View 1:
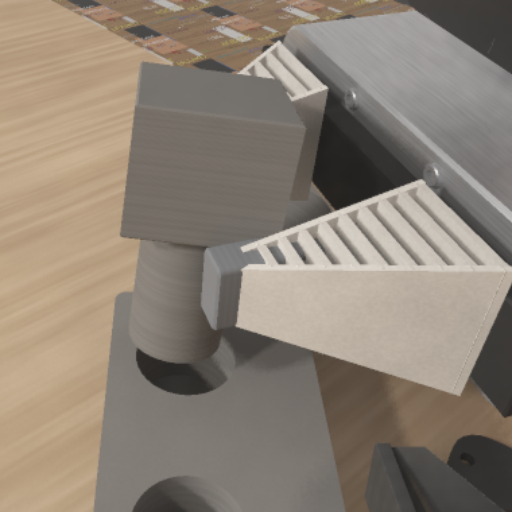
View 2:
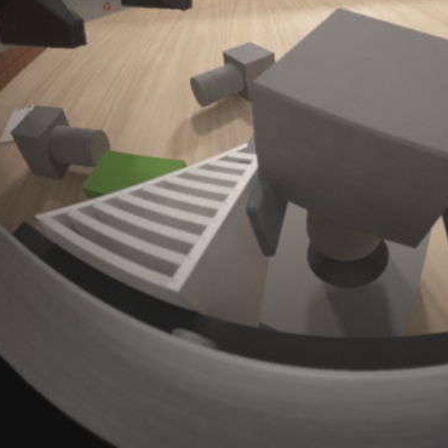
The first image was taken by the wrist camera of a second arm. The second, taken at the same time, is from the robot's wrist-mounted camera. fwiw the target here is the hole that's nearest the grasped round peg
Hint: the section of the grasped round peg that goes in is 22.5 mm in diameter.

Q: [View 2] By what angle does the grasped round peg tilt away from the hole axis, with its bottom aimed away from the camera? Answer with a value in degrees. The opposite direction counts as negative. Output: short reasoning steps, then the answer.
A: Bottom at (344, 227)
50 mm back along its center line: (376, 111)
If it were straight, that would be at (344, 88)
The difference has a component of 19.9 px nearer to the camera
At about 2.76 px/mm, that's 19.9 / 2.76 = 7.2 mm
Its top leans asin(7.2 / 50) = 8° that way, so its bottom points further from the camera
So: +8

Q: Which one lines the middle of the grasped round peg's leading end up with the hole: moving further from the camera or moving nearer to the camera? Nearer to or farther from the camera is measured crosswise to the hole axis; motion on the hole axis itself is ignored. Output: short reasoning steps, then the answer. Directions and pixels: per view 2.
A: View 2: bottom at (344, 227), hole at (347, 253)
View 1: bottom at (174, 333), hole at (185, 355)
Let g be the gap along the axis, d the offset away from view 2's camera, and s the offset to the right in view 2
s ≈ -1.0 mm
In view 2 it looks 8.3 mm out along the axis: 0.48 g + 0.88 d + 0.01 s = 8.3
In view 1 it looks 5.1 mm out along the axis: 0.68 g - 0.31 d + 0.67 s = 5.1
Solving: g = 10.2 mm, d = 3.9 mm
So: Nearer

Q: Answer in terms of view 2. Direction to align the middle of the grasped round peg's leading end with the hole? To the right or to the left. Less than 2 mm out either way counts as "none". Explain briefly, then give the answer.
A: Bottom at (344, 227), hole at (347, 253)
Gap along the axis ≈ 10.2 mm
Pushed straight in, it lands at (344, 243)
Its miss has a component of 3.2 px to the left
Scale that way ≈ 3.21 px/mm
Offset = 3.2 / 3.21 = 1.0 mm
So: none

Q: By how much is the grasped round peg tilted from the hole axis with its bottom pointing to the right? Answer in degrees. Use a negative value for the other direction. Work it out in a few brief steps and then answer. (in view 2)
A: Bottom at (344, 227)
50 mm back along its center line: (376, 111)
If it were straight, that would be at (344, 88)
The difference has a component of 31.1 px to the right
At about 5.15 px/mm, that's 31.1 / 5.15 = 6.0 mm
Its top leans asin(6.0 / 50) = 7° that way, so its bottom points to the left
So: -7
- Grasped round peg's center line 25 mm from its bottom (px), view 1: (189, 244)
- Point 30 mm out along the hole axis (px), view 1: (193, 265)
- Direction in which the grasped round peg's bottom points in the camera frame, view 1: [-0.13, 0.88, 0.46]
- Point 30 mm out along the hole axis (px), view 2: (348, 197)
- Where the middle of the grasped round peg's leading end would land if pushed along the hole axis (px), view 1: (172, 362)
